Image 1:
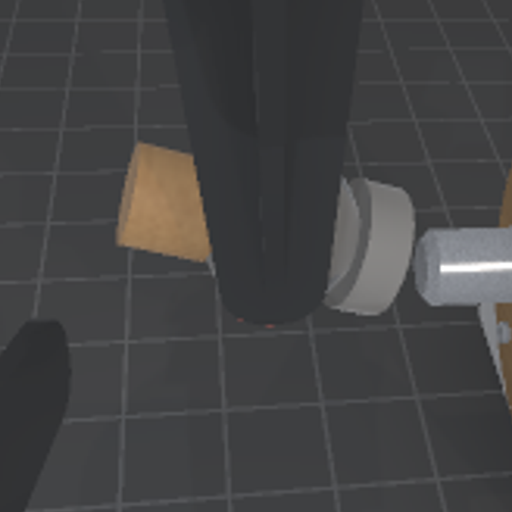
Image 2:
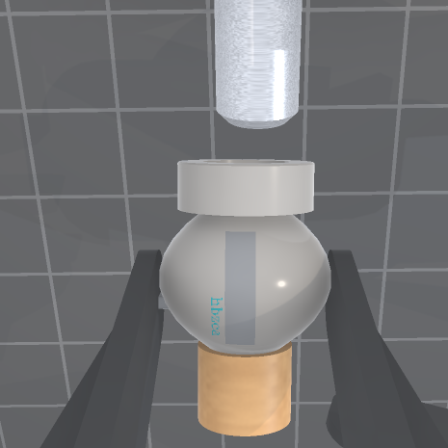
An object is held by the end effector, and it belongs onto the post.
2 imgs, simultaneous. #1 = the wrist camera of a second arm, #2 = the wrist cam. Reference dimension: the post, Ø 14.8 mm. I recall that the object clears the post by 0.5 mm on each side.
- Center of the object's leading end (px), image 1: [384, 252]
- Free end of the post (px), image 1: [420, 268]
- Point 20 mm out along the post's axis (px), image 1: [318, 271]
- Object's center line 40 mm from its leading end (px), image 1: [180, 205]
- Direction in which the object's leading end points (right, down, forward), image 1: [0.92, 0.18, 0.35]
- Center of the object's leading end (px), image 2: [245, 161]
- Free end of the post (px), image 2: [257, 119]
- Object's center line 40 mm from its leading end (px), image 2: [244, 371]
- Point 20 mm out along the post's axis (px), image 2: [256, 219]
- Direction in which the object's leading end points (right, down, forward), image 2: [0.01, -0.99, -0.16]
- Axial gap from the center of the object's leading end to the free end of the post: 7.1 mm
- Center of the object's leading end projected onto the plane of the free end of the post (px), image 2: [246, 123]
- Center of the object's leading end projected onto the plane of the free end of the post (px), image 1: [420, 251]
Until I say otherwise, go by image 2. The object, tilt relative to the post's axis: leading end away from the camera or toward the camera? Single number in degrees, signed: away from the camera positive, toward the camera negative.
19
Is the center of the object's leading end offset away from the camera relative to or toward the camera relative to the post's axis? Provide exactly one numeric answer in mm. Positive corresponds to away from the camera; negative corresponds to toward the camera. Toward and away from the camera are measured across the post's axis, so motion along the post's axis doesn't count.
-2.6
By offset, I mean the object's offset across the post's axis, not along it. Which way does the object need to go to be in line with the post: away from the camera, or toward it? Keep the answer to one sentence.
It needs to go away from the camera.
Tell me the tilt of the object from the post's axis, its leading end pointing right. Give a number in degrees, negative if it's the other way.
0
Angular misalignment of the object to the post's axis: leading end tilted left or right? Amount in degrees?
0°
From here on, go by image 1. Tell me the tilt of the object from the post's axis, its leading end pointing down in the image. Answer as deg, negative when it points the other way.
14
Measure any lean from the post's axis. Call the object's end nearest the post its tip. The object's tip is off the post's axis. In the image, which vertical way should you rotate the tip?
Up
